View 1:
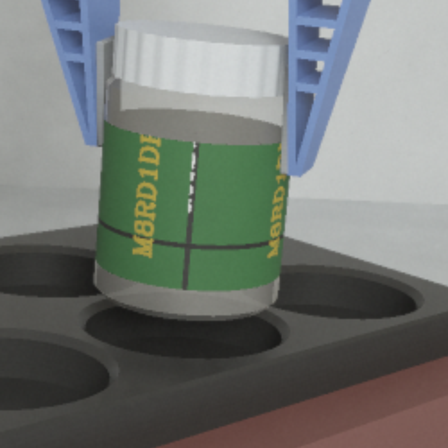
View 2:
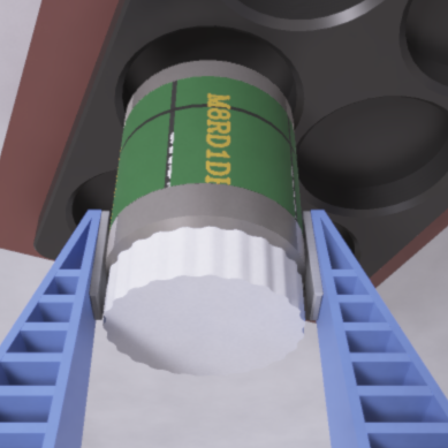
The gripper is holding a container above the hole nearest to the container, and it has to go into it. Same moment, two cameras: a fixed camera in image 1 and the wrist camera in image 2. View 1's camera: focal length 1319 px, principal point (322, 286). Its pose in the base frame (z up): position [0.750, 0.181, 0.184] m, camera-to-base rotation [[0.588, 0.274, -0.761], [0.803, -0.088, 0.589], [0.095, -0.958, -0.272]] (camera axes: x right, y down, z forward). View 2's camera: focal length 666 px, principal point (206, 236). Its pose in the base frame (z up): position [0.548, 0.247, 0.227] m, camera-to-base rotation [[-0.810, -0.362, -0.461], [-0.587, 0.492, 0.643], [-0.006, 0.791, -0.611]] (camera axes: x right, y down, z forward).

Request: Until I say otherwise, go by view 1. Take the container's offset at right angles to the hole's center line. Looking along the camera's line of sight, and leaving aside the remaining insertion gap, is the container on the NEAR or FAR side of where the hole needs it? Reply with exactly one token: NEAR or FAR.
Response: NEAR
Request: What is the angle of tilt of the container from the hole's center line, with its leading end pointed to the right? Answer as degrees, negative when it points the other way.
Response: -1
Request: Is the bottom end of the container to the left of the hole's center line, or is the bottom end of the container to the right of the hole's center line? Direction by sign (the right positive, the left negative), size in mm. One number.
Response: -0.2
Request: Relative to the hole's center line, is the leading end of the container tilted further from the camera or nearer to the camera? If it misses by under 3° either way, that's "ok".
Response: ok
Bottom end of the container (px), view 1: (185, 294)
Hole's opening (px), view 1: (184, 323)
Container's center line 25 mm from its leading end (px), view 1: (193, 199)
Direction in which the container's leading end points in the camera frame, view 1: [-0.11, 0.96, 0.28]
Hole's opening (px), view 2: (209, 106)
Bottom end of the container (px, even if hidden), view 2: (209, 123)
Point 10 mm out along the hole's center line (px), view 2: (209, 130)
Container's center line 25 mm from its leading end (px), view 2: (207, 190)
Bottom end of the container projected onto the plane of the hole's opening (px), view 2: (209, 104)
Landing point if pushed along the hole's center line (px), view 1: (183, 323)
